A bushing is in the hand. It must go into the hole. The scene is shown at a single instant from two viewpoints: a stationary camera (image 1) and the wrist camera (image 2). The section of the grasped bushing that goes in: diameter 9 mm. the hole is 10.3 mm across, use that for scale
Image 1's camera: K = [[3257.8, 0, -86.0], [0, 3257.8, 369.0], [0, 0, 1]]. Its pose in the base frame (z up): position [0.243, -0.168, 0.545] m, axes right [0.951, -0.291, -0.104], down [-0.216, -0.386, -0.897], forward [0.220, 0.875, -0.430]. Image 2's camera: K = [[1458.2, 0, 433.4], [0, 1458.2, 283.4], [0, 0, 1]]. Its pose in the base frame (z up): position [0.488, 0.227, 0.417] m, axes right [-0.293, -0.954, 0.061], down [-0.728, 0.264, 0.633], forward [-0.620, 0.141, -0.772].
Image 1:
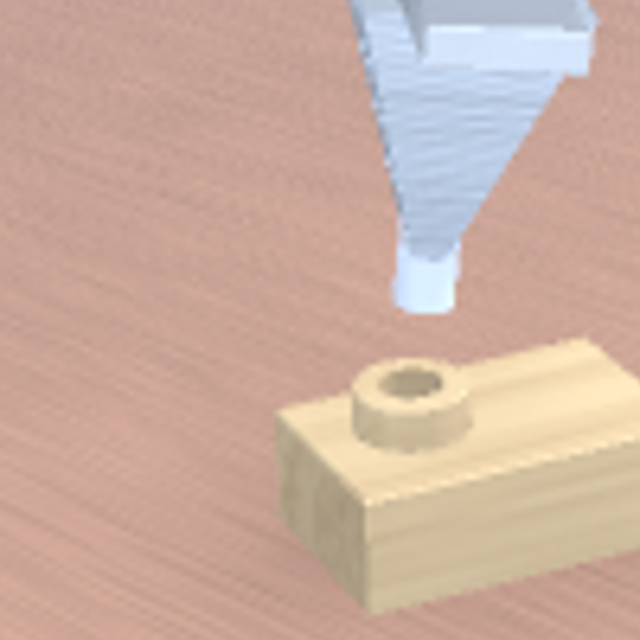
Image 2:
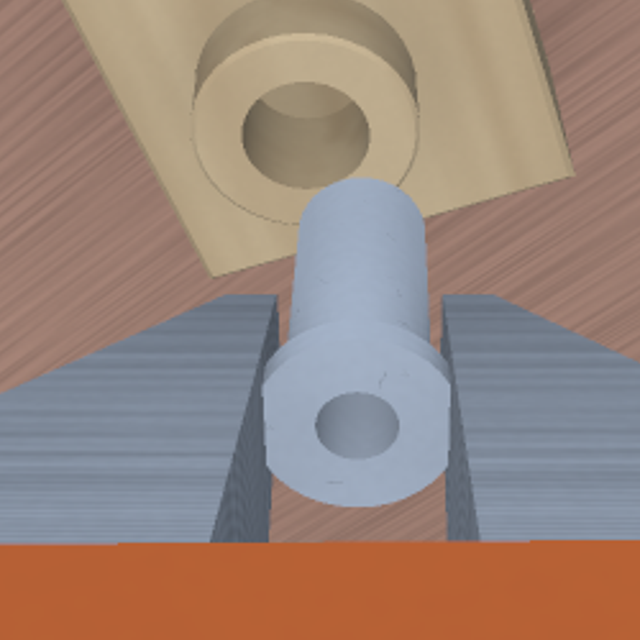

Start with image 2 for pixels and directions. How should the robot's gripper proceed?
Tilt the bushing's back end 2° right and 8° away from the camera, pivoting on its tip. Move the bushing 4 mm left and 2 mm away from the camera. Then push it straight in.
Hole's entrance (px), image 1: (410, 383)
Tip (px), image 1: (423, 302)
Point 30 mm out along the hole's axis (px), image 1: (402, 205)
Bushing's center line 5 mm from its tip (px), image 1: (426, 271)
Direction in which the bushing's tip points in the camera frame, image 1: [-0.03, 0.91, 0.40]
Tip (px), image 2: (362, 233)
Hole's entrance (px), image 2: (306, 136)
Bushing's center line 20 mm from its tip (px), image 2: (358, 398)
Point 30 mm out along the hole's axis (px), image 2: (303, 395)
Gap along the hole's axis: 16 mm
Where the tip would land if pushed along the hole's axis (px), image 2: (357, 114)
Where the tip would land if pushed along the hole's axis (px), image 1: (426, 394)
